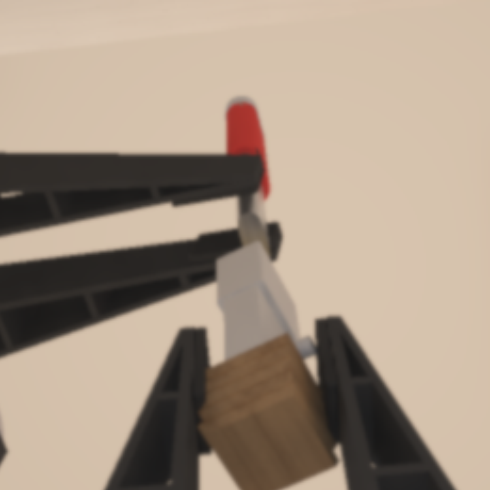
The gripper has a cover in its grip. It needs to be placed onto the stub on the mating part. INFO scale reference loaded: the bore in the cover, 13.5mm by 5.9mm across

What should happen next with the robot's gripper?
Roll the cover 12° clockwise, as seen from its tail end. Then slide it straight on.
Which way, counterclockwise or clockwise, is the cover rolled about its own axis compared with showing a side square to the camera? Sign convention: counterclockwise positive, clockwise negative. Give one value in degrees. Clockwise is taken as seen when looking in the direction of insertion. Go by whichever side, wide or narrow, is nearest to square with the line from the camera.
22
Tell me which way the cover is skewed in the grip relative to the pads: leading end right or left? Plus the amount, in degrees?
0°
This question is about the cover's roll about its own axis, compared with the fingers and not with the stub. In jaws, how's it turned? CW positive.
-23°
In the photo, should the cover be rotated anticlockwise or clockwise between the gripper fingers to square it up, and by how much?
It should be rotated 23° clockwise between the fingers.
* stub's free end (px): (253, 239)
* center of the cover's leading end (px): (256, 283)
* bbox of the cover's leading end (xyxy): [215, 239, 296, 326]
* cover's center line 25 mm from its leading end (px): (262, 350)
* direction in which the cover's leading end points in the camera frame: [-0.08, -0.45, 0.89]
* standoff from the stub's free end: 21 mm
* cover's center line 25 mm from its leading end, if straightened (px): (261, 349)
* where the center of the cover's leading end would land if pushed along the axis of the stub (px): (253, 239)
